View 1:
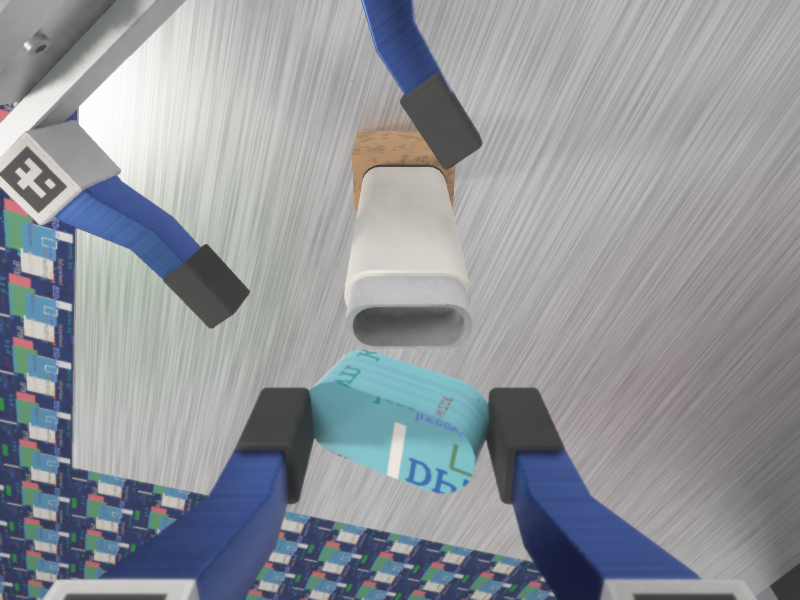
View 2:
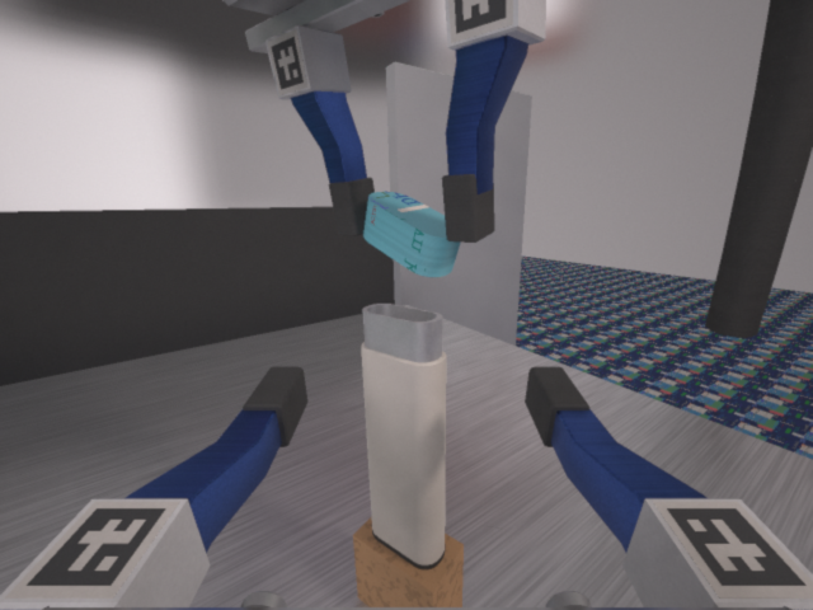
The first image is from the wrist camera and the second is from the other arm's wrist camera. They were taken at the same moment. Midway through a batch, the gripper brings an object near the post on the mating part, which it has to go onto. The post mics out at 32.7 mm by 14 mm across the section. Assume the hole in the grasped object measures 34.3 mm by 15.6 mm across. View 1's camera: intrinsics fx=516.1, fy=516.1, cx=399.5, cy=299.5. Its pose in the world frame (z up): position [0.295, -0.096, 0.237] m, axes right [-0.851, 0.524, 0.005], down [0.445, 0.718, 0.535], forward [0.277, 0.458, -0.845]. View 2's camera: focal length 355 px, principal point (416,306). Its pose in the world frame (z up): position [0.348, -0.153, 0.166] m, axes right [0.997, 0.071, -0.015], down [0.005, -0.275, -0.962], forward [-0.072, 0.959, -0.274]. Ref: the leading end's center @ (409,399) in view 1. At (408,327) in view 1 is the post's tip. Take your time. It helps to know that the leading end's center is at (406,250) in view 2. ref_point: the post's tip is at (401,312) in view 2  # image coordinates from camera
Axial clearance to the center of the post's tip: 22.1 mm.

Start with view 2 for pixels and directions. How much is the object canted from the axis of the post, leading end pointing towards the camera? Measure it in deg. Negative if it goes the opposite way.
-20
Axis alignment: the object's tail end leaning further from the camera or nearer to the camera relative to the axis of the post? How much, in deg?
nearer, 20°
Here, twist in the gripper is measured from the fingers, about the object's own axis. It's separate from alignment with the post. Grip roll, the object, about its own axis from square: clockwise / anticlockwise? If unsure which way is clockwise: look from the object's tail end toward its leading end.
clockwise
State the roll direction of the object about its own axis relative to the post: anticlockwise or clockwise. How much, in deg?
clockwise, 6°
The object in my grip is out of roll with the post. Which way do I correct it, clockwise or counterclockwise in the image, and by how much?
Counterclockwise, by 6°.
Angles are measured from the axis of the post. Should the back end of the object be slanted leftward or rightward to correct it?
It should be slanted leftward.
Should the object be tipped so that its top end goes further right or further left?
left
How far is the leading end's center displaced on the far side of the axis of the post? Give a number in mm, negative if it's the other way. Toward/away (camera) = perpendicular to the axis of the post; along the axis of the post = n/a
3.3
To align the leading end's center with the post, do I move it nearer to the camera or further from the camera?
nearer
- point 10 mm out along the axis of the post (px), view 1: (409,351)
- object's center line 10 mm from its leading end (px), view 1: (393,424)
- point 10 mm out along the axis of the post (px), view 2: (400,285)
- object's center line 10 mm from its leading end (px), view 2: (412,225)
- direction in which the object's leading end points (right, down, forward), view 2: [-0.21, 0.79, 0.57]
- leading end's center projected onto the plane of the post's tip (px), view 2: (408,309)
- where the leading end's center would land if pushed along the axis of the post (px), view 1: (408,340)
